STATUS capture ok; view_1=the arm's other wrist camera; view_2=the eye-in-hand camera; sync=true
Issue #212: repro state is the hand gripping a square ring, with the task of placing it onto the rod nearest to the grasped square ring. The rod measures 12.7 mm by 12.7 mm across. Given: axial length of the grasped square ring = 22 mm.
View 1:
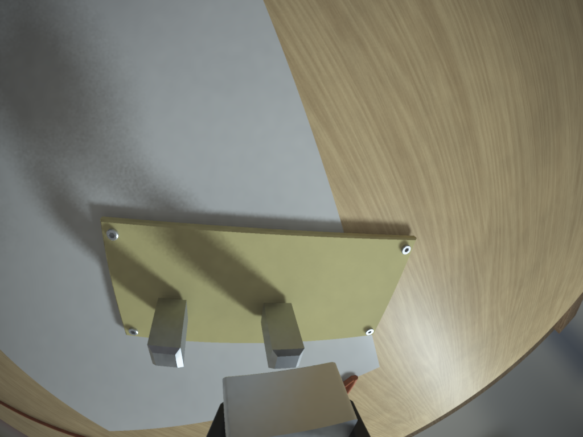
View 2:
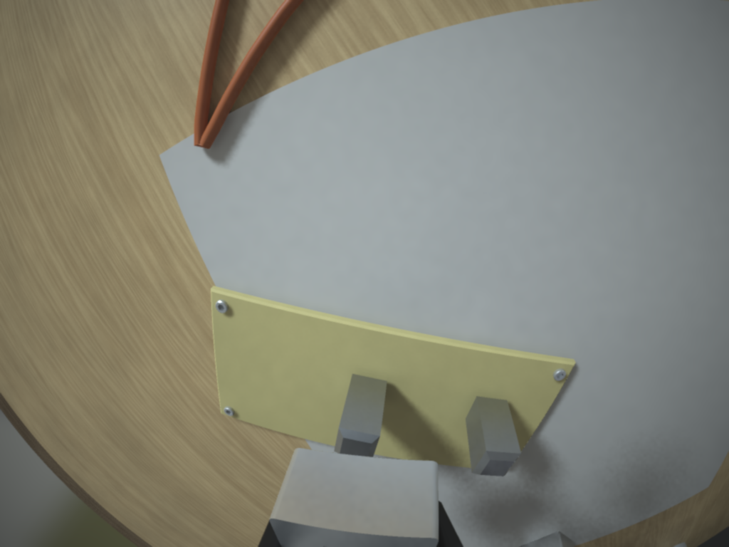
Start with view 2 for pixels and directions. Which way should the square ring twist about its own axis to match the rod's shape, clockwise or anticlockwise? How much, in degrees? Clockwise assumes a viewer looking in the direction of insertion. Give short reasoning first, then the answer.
Across its leading end, its midline runs from (302, 483) to (429, 496)
Matched to the rod, that would run from (301, 478) to (427, 501)
So it's rolled about 10° anticlockwise
Final answer: 10° clockwise
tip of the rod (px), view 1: (287, 362)
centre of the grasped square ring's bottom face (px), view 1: (281, 395)
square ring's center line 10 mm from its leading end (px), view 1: (286, 419)
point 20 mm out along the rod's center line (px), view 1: (297, 406)
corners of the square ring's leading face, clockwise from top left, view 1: (221, 376), (336, 360), (325, 406), (237, 419)
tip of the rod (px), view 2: (355, 448)
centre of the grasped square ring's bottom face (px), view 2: (364, 492)
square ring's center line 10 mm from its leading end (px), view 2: (359, 521)
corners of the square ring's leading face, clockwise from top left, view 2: (293, 446), (438, 460), (421, 523), (308, 511)
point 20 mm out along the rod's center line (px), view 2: (344, 502)
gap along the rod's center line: 15.1 mm
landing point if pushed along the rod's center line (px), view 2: (371, 452)
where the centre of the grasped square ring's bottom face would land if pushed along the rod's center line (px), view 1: (274, 362)
